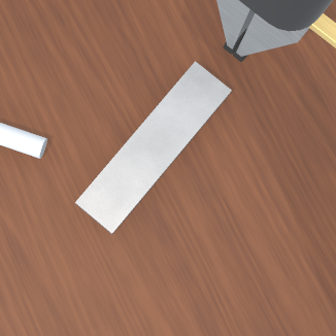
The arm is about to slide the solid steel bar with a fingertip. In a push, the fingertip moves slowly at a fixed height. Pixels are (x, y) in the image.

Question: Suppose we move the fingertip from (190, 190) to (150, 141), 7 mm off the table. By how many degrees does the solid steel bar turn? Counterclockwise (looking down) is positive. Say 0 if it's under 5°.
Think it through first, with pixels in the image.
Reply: In the image, it goes mostly up.
The center of mass is at (154, 147).
The push's line passes through the center of mass.
Pushing up, through the center of mass, slides it with almost no turn.
Answer: 0
